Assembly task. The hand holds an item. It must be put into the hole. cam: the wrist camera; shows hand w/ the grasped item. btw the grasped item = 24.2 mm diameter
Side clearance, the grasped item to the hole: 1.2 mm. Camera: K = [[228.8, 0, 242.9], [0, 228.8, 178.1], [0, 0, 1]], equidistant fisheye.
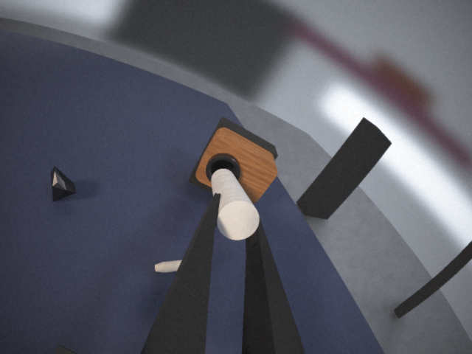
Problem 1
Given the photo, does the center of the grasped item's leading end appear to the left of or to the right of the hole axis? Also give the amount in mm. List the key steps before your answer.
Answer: Leading end at (223, 180), hole at (222, 172)
Gap along the axis ≈ 17.8 mm
Pushed straight in, it lands at (224, 172)
Its miss has a component of 1.5 px right
Scale that way ≈ 0.93 px/mm
Offset = 1.5 / 0.93 = 1.6 mm
Answer: 1.6 mm right
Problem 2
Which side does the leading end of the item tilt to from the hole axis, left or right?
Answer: left
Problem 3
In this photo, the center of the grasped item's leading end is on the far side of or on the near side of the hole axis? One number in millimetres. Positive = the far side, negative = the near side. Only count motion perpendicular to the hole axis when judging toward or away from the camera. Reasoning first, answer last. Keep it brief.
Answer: Leading end at (223, 180), hole at (222, 172)
Gap along the axis ≈ 17.8 mm
Pushed straight in, it lands at (224, 172)
Its miss has a component of 0.4 px to the near side
Scale that way ≈ 0.81 px/mm
Offset = 0.4 / 0.81 = 0.5 mm
Answer: -0.5
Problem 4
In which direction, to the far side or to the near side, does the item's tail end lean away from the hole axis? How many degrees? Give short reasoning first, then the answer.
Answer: Leading end at (223, 180)
50 mm back along its center line: (228, 194)
If it were straight, that would be at (218, 211)
The difference has a component of 16.2 px to the near side
At about 0.99 px/mm, that's 16.2 / 0.99 = 16.4 mm
Its tail end leans asin(16.4 / 50) = 19° that way, so its leading end points to the far side
Answer: 19° to the near side
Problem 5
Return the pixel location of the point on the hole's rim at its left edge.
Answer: (210, 170)
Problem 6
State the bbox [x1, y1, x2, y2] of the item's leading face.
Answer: [211, 168, 234, 192]
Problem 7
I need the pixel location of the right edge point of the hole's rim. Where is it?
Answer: (234, 174)
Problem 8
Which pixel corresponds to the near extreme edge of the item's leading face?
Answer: (224, 168)
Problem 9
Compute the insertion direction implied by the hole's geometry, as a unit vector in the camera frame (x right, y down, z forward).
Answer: [0.00, -0.50, 0.86]
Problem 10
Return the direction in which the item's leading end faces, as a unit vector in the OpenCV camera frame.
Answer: [-0.17, -0.21, 0.96]
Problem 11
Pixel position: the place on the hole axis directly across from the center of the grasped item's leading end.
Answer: (221, 180)
